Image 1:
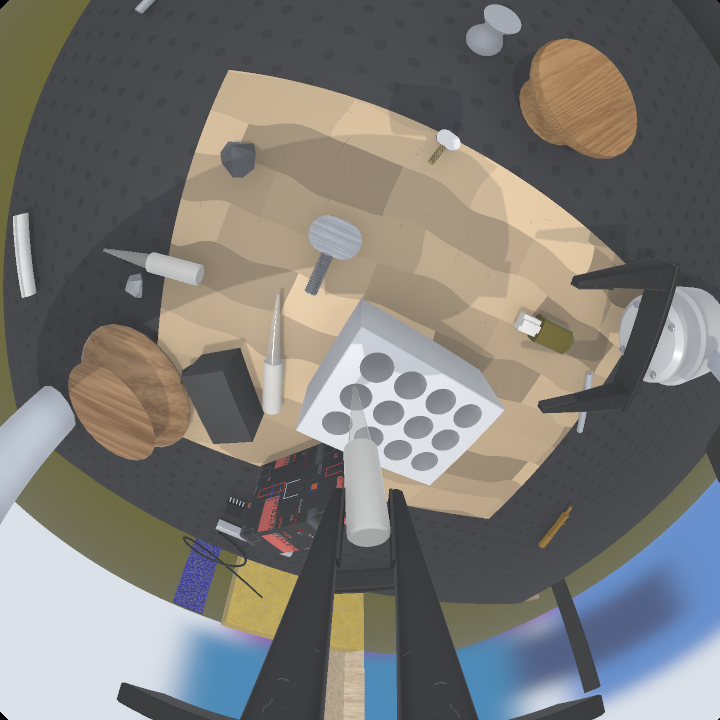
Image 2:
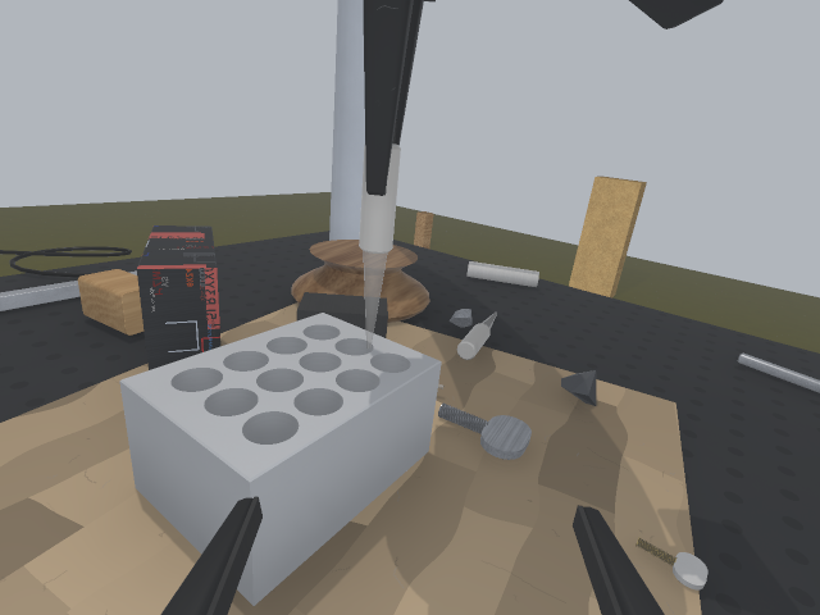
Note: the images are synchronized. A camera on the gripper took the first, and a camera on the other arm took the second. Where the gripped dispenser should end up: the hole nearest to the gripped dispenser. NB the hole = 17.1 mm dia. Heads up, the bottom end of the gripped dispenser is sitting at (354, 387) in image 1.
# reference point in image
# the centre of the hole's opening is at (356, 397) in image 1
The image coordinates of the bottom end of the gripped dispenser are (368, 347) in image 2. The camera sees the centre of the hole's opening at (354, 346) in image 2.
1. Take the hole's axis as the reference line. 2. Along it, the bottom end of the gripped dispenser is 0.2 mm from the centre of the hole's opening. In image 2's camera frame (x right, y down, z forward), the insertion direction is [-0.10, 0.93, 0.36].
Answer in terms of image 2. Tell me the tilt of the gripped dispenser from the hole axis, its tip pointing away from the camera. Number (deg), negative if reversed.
4
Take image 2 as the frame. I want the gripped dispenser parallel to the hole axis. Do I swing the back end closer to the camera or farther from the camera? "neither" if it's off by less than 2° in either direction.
farther
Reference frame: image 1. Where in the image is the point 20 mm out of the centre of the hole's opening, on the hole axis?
(355, 421)
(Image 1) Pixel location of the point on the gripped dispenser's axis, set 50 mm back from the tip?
(361, 457)
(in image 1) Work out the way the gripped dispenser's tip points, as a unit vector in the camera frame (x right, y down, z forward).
[-0.07, -0.46, 0.89]
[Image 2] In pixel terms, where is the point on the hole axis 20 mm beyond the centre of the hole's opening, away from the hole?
(357, 304)
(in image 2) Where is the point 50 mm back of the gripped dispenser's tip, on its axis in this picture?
(376, 238)
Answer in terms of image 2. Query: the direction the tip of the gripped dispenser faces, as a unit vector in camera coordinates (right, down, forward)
[-0.10, 0.90, 0.42]
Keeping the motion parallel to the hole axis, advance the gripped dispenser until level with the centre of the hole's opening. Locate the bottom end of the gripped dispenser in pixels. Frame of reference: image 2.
(368, 347)
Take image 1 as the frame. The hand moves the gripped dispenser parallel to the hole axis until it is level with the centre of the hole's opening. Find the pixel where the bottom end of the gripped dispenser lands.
(354, 387)
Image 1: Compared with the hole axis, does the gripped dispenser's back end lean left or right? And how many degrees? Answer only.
right, 4°
